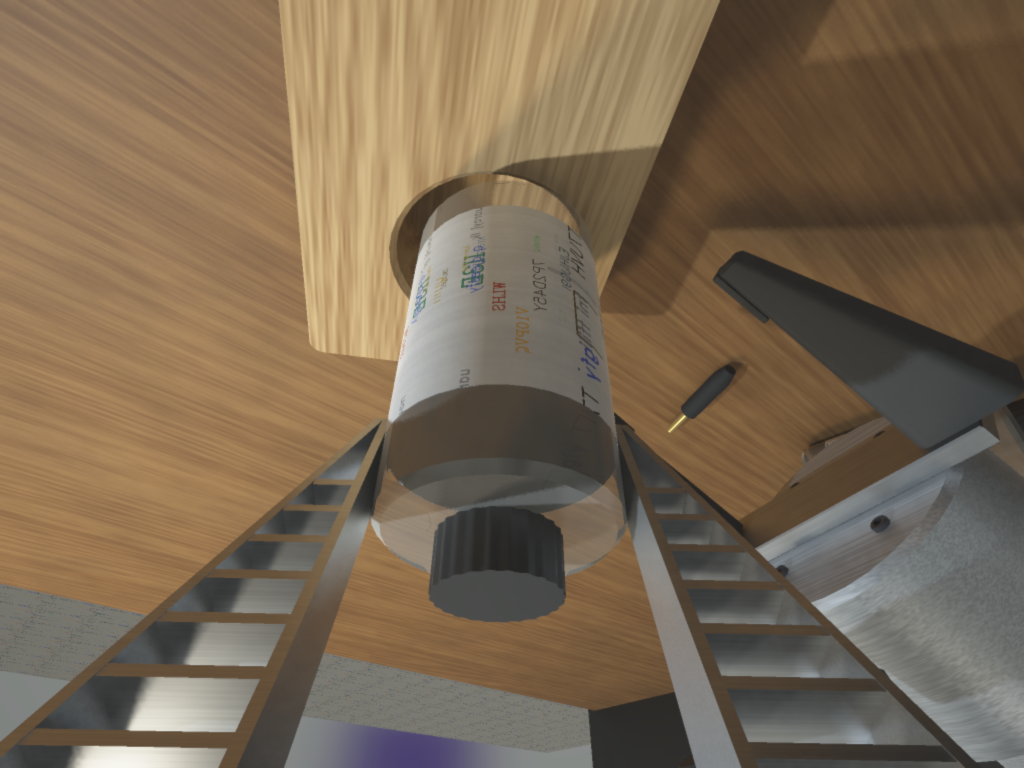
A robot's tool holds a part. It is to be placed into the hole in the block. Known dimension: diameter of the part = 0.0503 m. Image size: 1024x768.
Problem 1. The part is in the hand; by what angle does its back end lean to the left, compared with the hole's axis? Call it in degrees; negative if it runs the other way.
1
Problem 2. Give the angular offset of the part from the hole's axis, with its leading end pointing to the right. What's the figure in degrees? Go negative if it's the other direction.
1
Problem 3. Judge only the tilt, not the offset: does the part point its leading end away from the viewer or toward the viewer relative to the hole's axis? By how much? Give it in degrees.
0°
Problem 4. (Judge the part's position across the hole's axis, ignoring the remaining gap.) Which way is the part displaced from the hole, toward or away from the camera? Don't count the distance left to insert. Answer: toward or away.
toward
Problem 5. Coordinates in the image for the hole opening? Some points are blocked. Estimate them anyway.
(490, 262)
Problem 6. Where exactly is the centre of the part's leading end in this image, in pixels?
(506, 254)
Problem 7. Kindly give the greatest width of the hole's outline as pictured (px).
187 px
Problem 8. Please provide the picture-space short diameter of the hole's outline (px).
151 px
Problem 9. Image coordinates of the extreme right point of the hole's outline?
(582, 264)
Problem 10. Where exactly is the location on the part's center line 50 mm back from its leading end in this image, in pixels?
(503, 382)
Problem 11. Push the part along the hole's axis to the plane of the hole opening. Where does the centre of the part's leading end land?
(506, 239)
